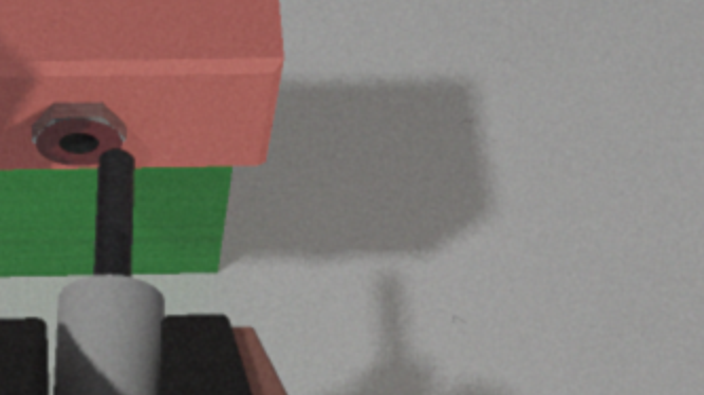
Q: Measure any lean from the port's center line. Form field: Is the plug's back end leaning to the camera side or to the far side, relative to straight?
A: The back end leans 3° to the camera side.
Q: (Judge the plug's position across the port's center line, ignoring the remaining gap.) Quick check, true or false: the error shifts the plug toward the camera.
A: True
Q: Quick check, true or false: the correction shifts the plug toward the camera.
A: False
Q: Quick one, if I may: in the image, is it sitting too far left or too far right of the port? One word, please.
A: right
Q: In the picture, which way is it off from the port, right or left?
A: right
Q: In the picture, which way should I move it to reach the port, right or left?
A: left
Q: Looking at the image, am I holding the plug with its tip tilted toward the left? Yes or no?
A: No
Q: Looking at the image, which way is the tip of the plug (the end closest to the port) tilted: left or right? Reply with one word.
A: right
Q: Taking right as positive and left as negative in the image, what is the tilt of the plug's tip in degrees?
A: 3°
